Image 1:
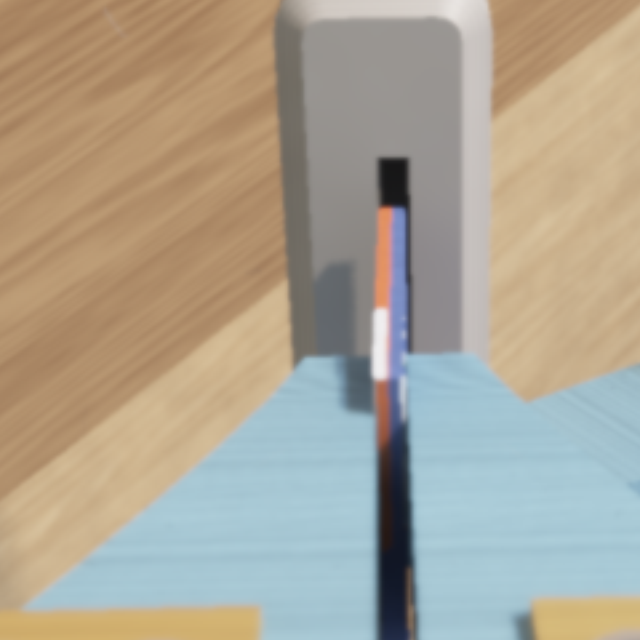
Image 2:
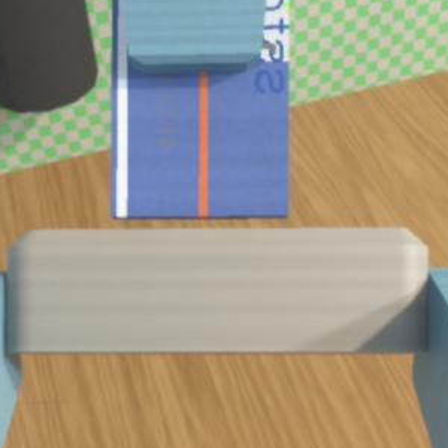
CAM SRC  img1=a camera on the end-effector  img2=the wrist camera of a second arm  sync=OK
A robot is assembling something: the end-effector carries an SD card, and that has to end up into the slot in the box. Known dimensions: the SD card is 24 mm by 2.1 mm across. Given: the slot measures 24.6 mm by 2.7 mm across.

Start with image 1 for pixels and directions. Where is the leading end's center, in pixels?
x=394, y=338
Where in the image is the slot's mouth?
x=396, y=293
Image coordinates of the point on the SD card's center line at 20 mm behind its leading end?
x=393, y=447
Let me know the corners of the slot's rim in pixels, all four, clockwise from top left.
x=376, y=157, x=409, y=157, x=413, y=417, x=383, y=418
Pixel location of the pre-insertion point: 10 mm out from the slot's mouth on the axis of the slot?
x=394, y=341
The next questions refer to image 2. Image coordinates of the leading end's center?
x=199, y=218
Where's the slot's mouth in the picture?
x=223, y=235
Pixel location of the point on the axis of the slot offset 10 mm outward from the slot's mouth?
x=223, y=162
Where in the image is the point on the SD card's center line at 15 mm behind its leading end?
x=199, y=108
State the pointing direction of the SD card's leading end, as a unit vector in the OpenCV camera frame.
[0.00, 1.00, -0.03]
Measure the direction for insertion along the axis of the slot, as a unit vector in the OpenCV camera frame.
[0.00, 1.00, -0.03]
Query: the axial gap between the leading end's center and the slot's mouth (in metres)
0.0024
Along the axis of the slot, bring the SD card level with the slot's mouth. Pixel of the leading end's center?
x=199, y=235
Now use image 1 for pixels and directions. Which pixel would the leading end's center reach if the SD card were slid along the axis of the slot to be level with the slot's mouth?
x=395, y=326
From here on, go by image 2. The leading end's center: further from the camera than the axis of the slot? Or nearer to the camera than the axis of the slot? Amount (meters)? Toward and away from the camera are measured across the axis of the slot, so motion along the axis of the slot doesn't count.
0.0001 m further
